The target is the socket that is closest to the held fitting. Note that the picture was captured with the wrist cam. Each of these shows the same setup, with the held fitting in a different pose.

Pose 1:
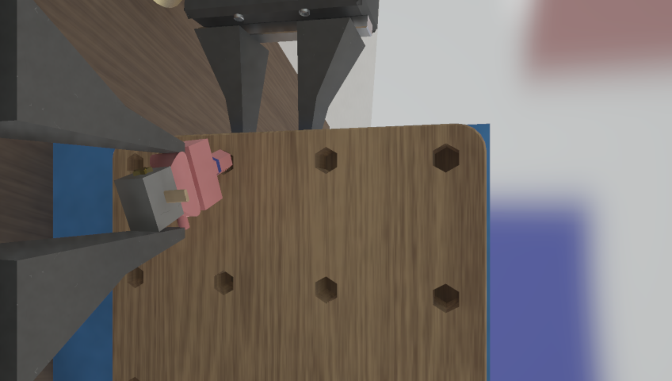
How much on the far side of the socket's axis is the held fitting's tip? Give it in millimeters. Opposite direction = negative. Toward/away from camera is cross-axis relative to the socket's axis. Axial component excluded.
-2
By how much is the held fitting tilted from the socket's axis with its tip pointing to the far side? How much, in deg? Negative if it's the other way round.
3
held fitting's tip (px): [223, 159]

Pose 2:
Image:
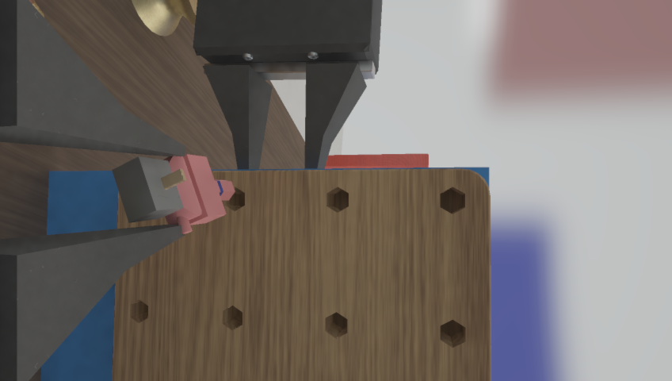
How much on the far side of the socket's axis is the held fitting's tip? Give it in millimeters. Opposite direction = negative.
1
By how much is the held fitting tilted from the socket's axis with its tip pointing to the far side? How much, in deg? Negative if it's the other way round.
-4
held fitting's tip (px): [225, 190]

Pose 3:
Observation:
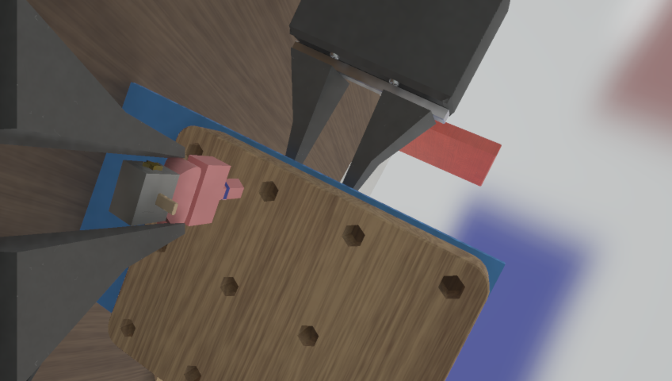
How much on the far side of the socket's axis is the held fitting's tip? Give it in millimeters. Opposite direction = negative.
3
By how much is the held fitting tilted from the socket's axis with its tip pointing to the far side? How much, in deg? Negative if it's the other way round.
-6
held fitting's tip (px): [235, 188]

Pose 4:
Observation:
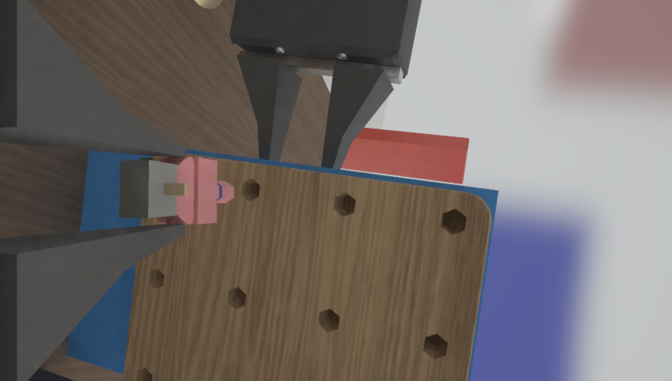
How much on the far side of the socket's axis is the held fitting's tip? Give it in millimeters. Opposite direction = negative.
2
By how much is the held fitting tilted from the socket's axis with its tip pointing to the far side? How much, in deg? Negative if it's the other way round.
1
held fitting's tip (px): [225, 192]

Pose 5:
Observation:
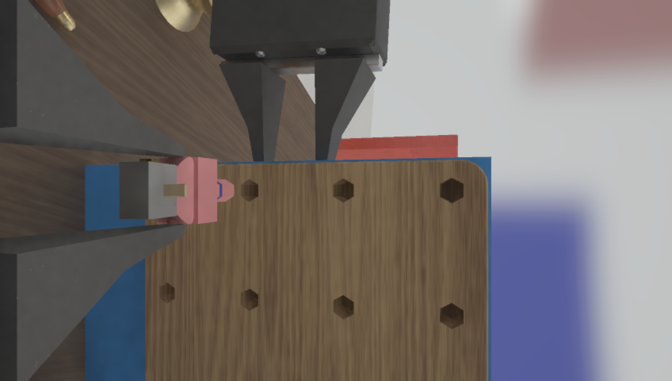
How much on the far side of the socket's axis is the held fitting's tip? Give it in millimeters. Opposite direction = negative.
0
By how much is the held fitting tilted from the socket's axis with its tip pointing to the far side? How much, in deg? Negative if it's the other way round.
0
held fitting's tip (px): [225, 190]

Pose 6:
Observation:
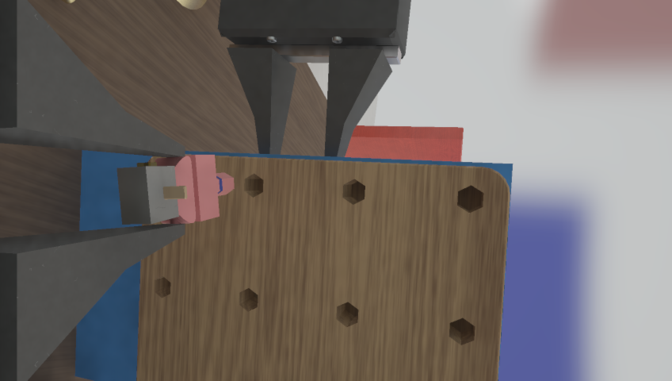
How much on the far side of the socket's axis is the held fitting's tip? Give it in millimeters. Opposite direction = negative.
7
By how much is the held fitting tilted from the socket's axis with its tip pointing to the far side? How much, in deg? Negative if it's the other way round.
0
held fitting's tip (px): [225, 183]
